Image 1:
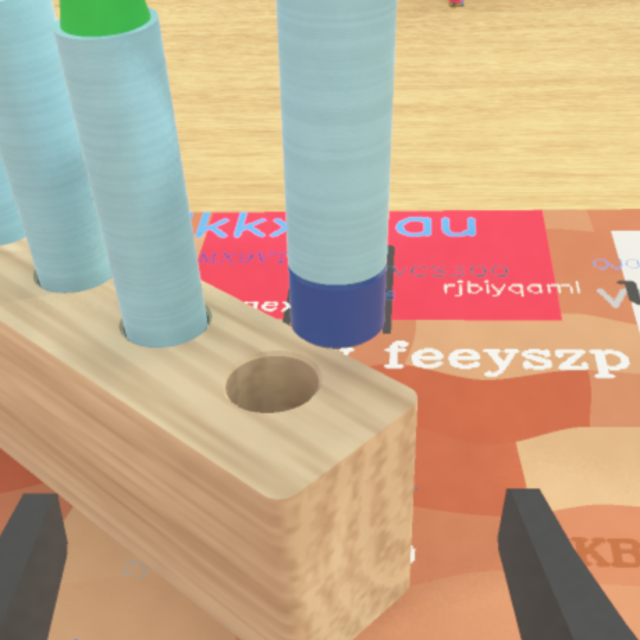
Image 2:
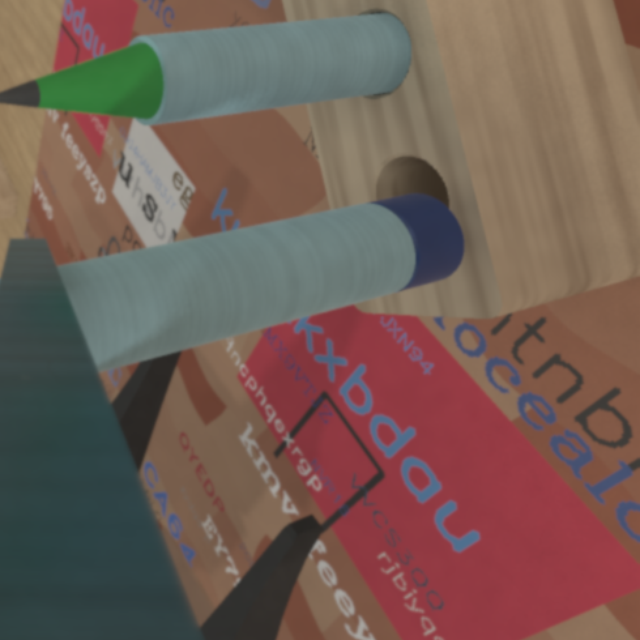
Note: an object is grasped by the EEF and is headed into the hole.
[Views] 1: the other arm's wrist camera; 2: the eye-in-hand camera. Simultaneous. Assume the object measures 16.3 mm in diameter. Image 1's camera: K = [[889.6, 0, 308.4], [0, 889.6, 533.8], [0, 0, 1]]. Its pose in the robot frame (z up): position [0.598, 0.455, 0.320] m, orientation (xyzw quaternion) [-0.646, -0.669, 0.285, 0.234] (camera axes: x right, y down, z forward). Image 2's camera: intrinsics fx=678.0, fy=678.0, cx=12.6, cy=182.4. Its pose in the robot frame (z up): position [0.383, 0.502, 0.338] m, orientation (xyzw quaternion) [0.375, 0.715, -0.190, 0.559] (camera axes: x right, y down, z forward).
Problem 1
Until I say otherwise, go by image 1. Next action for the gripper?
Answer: Shift the object 12.3 mm to the left and 2.0 mm toward the viewer. Then push it straight in.
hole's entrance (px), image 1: [271, 380]
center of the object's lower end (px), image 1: [337, 325]
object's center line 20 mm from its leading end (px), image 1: [337, 216]
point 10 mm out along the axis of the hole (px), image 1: [267, 333]
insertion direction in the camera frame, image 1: [0.05, 0.68, 0.73]
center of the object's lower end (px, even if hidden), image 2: [425, 236]
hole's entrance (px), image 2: [407, 198]
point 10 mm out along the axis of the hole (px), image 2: [369, 205]
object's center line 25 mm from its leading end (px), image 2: [319, 261]
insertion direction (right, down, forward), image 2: [0.94, -0.15, 0.30]
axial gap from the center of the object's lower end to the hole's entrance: 9.3 mm
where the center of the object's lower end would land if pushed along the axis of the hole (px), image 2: [462, 228]
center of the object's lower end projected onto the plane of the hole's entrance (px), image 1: [338, 369]
